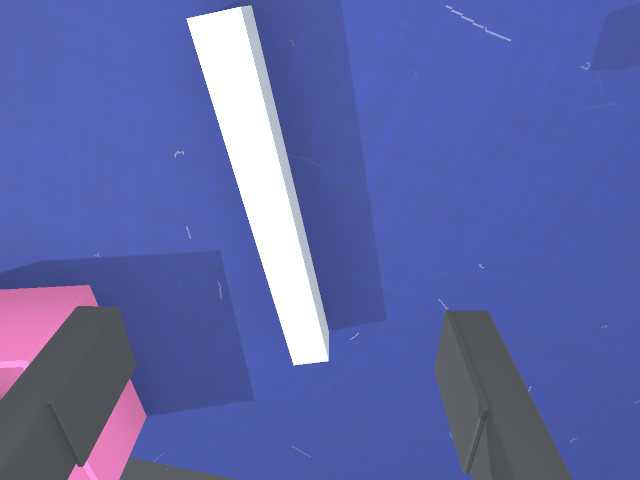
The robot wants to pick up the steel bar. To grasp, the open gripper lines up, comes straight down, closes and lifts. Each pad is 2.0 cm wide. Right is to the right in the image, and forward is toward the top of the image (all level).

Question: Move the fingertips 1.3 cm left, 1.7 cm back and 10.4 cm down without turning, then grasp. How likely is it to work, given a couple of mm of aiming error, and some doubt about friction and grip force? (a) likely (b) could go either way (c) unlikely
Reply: a

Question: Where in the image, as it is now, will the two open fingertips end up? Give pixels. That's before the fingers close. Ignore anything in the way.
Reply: [198, 211] and [356, 212]

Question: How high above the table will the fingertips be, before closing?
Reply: 0.8 cm

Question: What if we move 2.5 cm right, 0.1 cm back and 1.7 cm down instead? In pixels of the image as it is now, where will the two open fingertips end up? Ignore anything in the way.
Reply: [242, 298] and [515, 301]
